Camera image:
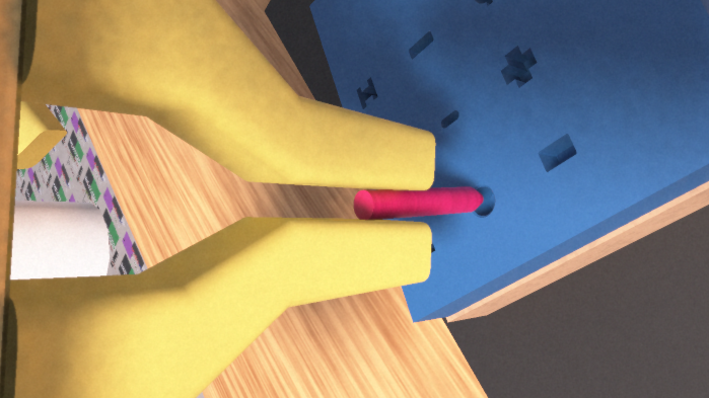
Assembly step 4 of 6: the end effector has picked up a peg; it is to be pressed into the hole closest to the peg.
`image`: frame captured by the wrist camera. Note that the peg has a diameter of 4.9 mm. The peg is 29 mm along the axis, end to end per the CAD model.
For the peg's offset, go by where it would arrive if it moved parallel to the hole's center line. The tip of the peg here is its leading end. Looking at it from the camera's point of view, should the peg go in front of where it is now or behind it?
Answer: front
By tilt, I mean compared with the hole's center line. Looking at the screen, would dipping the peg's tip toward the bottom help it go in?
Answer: Yes
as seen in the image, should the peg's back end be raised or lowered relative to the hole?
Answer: it should be raised.
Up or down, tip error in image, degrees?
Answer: Up 4°
